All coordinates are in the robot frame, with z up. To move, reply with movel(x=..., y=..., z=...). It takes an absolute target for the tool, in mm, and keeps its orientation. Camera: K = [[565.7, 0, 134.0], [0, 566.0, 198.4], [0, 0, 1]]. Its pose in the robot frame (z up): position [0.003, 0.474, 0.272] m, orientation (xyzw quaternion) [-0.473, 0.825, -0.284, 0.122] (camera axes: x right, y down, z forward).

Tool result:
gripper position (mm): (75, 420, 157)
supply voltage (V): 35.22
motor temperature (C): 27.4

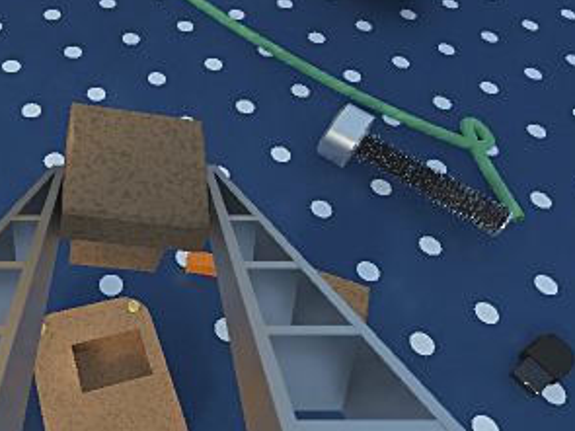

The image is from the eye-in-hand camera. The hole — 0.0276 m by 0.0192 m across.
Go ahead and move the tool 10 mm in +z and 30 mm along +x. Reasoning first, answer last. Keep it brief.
Now at (75, 420, 157)
Move by (30, 0, 10)
x: 75 + 30 = 105
y: 420 + 0 = 420
z: 157 + 10 = 167
So: movel(x=105, y=420, z=167)

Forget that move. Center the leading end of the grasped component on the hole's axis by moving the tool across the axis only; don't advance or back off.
movel(x=68, y=422, z=157)
